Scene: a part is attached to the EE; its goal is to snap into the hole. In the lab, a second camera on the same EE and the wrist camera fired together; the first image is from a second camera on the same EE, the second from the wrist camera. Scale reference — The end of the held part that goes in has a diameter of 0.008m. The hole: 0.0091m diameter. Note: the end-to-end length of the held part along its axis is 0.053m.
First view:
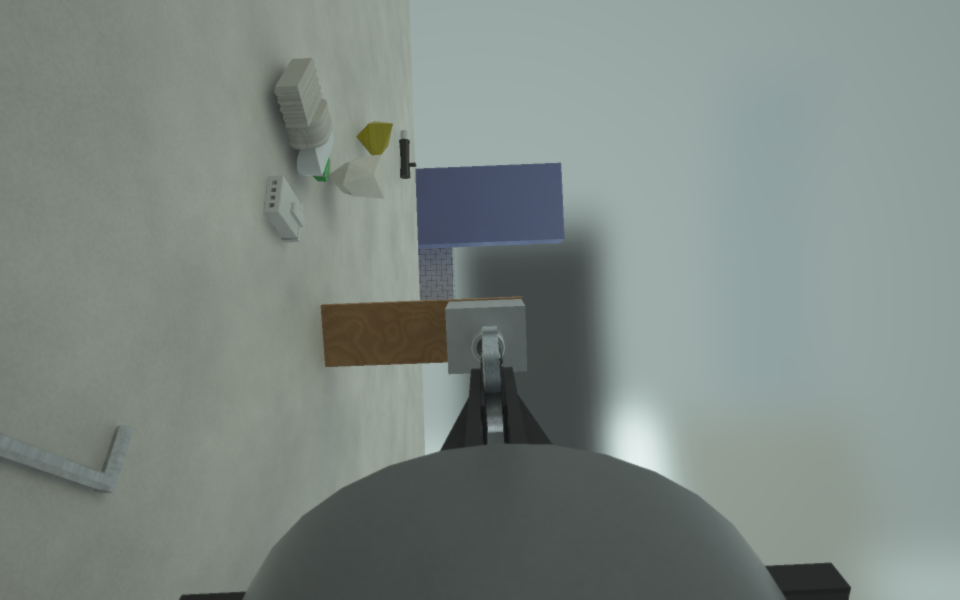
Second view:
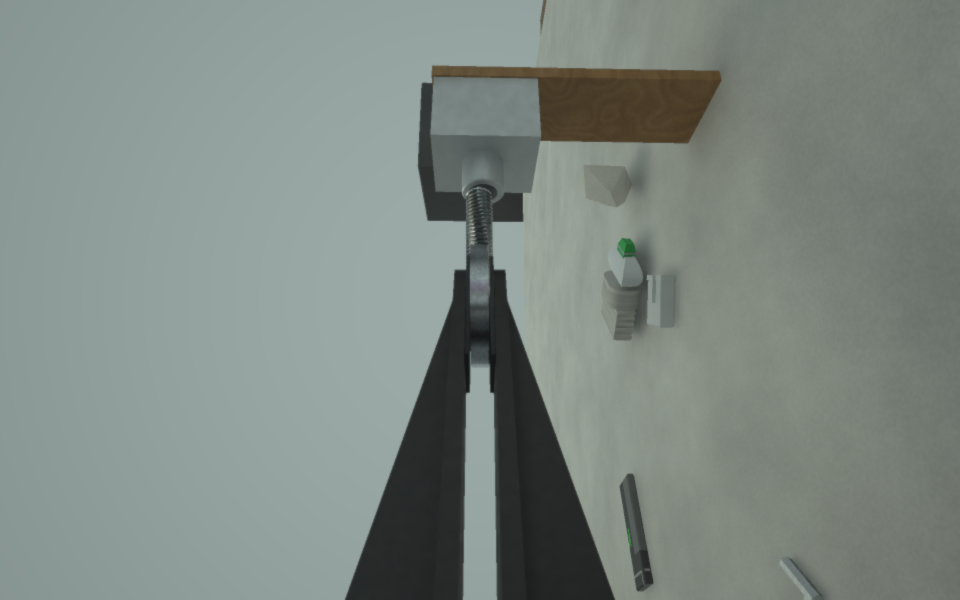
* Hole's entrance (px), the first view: [488, 347]
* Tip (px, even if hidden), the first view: [491, 354]
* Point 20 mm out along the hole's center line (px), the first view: [488, 359]
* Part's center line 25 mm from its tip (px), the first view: [492, 369]
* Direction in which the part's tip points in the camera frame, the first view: [0.02, -0.11, 0.99]
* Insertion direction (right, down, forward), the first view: [0.00, -0.12, 0.99]
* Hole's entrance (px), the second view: [482, 193]
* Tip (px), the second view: [478, 194]
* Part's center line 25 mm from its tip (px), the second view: [479, 267]
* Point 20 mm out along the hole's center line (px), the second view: [482, 249]
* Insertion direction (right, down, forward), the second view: [0.00, -0.90, 0.43]
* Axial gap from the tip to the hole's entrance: 2.1 mm
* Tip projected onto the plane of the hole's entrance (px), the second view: [479, 189]
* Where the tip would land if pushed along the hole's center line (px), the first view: [491, 352]
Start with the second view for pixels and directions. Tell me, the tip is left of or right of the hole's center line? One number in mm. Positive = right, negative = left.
-1.2
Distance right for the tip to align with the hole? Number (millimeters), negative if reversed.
1.2
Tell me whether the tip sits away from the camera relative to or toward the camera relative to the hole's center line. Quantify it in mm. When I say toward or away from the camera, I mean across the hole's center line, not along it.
2.0 mm toward
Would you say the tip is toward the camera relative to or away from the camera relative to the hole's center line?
Toward
